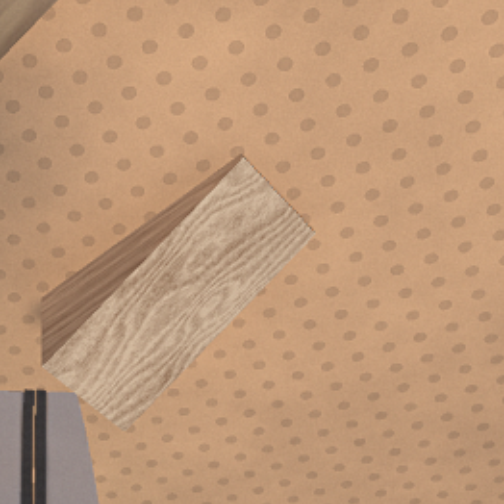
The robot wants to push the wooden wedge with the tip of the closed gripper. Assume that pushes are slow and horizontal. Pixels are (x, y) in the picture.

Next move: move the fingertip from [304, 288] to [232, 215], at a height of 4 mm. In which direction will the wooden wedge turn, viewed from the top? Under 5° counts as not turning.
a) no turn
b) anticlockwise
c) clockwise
b
